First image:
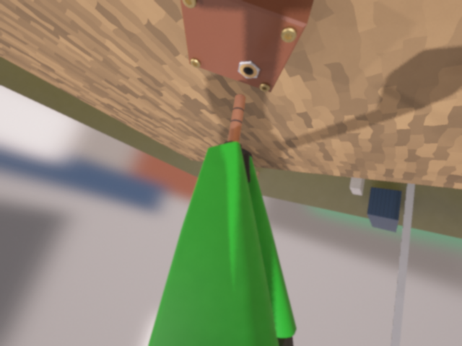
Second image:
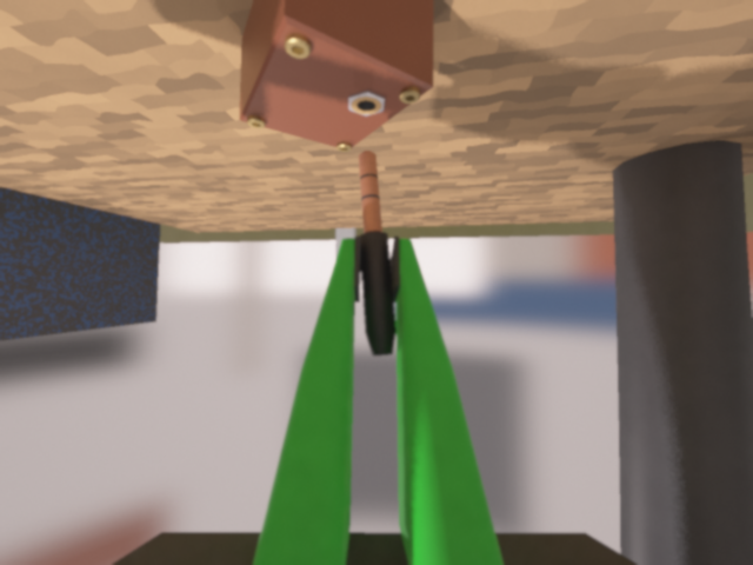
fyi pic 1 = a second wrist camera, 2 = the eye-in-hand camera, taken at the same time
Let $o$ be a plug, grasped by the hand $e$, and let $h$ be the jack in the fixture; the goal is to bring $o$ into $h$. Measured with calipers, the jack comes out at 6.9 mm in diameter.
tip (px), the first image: (240, 96)
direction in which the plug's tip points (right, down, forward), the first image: [0.16, -0.96, 0.22]
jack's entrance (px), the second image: (366, 105)
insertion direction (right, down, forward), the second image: [0.01, -1.00, 0.05]
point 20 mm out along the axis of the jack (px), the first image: (238, 99)

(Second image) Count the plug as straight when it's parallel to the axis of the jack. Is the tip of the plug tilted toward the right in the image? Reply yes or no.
no

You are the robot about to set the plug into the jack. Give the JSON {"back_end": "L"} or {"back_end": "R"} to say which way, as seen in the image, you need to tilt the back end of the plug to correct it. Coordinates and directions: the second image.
{"back_end": "L"}

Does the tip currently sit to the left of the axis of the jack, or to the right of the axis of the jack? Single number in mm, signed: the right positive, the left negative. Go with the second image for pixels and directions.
0

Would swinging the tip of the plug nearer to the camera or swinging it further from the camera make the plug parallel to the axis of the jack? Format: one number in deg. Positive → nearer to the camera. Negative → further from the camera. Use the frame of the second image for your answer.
7.6

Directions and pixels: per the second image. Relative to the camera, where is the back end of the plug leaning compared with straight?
Toward the camera
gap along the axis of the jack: 18 mm

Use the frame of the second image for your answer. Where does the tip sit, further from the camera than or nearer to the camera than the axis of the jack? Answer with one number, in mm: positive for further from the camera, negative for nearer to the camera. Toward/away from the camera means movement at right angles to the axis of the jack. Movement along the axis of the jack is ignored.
-1
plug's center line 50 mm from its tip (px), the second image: (377, 295)
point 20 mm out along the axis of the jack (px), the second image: (365, 160)
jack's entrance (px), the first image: (248, 70)
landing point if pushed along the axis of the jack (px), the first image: (249, 71)
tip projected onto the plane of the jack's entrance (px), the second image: (367, 105)
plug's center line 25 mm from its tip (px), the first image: (234, 136)
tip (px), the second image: (367, 154)
